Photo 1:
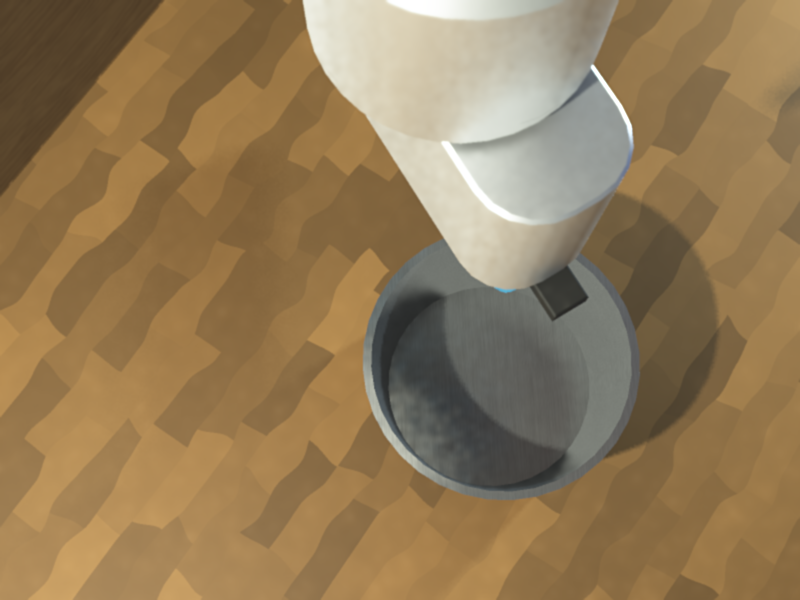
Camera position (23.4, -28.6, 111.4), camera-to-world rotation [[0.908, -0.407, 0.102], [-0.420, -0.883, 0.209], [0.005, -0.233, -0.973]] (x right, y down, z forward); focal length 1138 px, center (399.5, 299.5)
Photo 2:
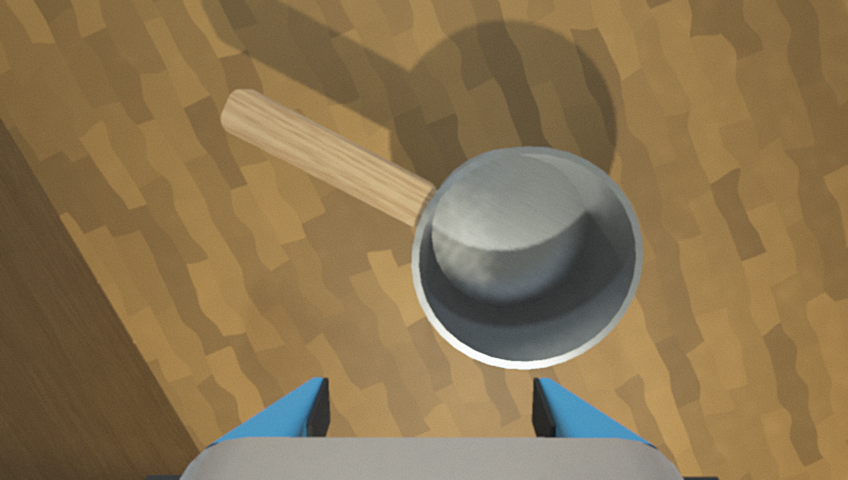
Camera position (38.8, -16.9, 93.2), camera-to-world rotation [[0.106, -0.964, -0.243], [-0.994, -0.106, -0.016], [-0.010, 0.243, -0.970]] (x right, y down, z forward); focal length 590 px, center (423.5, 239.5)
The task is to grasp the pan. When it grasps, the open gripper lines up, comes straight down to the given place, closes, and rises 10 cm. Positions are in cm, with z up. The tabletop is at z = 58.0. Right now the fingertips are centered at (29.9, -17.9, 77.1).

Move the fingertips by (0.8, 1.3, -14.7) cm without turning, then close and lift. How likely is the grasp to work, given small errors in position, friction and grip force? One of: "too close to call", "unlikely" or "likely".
likely

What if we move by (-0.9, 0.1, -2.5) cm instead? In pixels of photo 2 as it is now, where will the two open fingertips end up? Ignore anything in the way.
(336, 384) and (512, 384)

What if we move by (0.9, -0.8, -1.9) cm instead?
(365, 347) and (550, 347)
